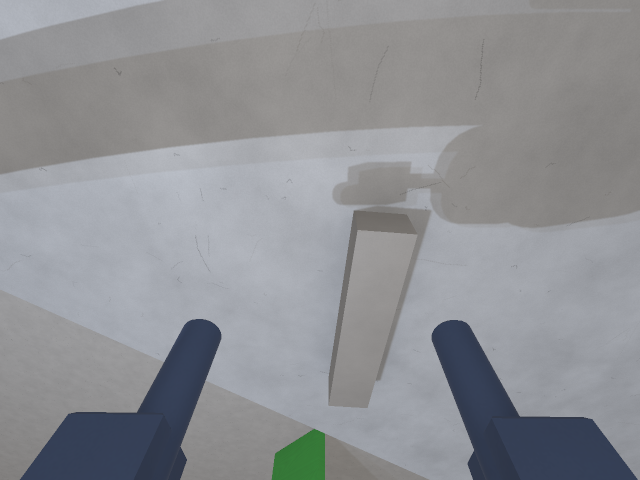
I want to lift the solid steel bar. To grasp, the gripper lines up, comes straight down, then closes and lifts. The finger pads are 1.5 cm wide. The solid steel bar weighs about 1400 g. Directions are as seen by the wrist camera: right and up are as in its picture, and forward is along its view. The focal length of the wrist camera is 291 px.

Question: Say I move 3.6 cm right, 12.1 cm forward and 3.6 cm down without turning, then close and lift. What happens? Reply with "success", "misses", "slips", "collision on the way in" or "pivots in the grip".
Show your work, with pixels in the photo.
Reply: Open fingertips: [319, 328] and [418, 328]
Their height above the table: 1.7 cm
Way in: clear.
The fingers overlap it by 1.0 cm from their tips.
Width at the pads: 3.6 cm
Once gripped, the pads press on it about 5° from head-on.
Weight: about 1400 g
Center of mass: [361, 324], 0.1 cm horizontally from the middle of where it's gripped
The pads can hold that.
Answer: success

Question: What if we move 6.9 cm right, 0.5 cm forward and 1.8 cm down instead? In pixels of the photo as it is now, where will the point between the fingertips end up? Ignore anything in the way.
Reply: [501, 374]

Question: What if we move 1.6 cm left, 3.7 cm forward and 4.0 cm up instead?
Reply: [291, 227]
